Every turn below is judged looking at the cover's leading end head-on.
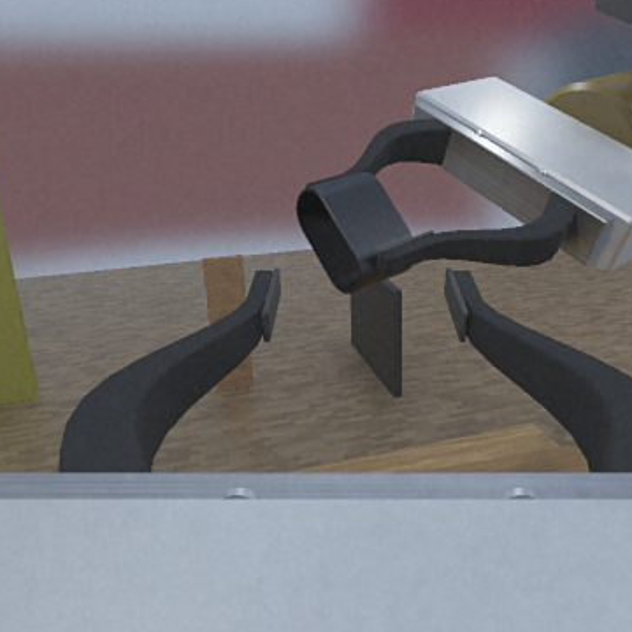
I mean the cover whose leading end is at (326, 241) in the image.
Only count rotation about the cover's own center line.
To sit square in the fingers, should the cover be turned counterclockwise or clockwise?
counterclockwise
